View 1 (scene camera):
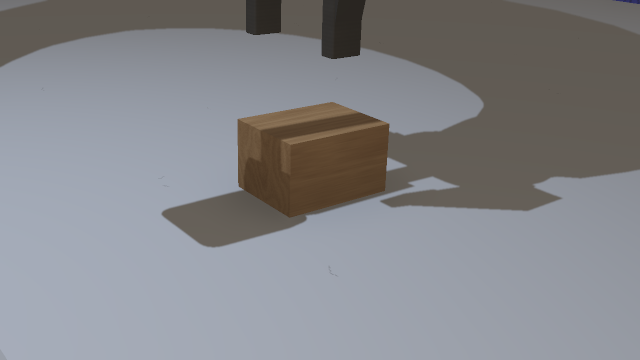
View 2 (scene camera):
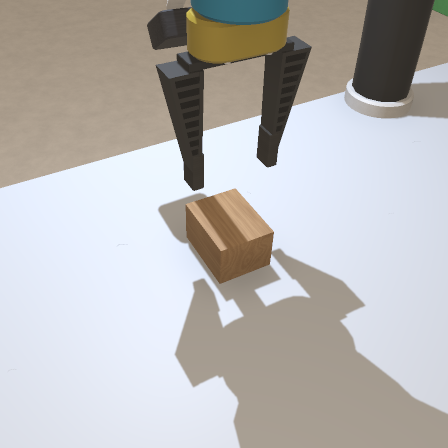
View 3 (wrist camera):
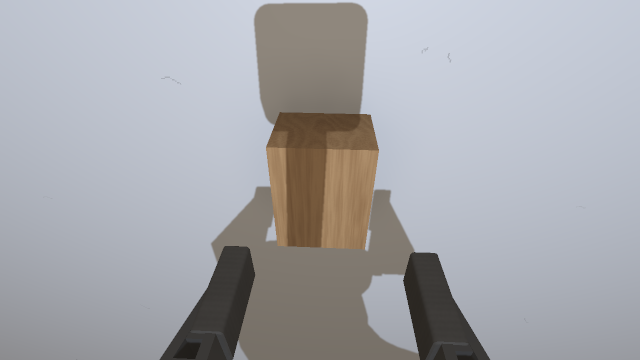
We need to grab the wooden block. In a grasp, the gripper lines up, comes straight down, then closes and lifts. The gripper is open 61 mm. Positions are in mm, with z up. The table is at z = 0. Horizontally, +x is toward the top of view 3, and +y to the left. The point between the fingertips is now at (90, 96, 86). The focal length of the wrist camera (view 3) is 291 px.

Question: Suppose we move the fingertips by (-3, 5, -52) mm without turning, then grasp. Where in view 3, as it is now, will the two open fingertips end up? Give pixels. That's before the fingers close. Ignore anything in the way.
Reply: (265, 187) and (376, 190)

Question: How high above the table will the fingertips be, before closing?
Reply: 34 mm

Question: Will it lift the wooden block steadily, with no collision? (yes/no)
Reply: yes
